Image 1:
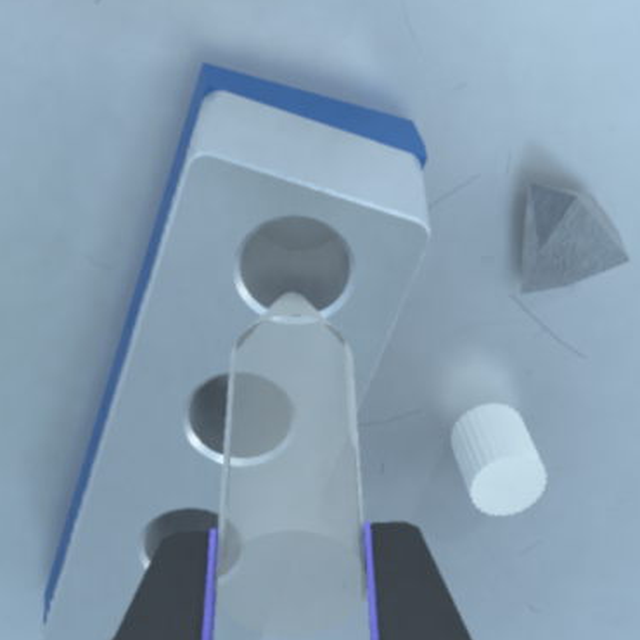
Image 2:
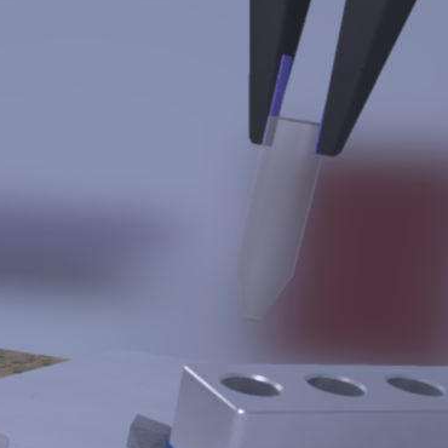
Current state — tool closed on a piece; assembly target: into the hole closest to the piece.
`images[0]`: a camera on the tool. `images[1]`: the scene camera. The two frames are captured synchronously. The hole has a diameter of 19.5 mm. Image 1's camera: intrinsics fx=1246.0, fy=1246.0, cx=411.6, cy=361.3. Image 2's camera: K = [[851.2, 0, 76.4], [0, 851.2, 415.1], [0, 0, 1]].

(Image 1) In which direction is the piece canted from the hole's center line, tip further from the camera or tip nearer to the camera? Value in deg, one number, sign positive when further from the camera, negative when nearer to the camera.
-4
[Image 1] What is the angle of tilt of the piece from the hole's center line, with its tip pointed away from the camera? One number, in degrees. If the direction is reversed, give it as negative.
-4
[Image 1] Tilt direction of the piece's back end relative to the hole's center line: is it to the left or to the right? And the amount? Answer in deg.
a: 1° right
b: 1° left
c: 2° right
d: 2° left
c
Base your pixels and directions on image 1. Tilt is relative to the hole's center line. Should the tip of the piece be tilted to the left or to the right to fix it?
The tip should be tilted to the right.
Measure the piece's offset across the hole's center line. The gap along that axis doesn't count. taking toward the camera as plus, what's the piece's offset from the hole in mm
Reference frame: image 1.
+6 mm
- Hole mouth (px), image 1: (295, 271)
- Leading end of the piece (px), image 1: (291, 304)
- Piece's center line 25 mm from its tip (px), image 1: (291, 401)
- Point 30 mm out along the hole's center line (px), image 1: (289, 361)
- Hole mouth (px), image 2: (250, 384)
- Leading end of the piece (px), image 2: (251, 320)
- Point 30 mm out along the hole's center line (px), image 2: (269, 296)
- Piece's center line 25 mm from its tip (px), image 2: (270, 241)
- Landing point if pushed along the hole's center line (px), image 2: (237, 386)
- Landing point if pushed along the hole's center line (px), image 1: (295, 240)
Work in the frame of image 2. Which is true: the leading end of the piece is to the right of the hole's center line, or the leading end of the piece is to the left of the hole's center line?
Left
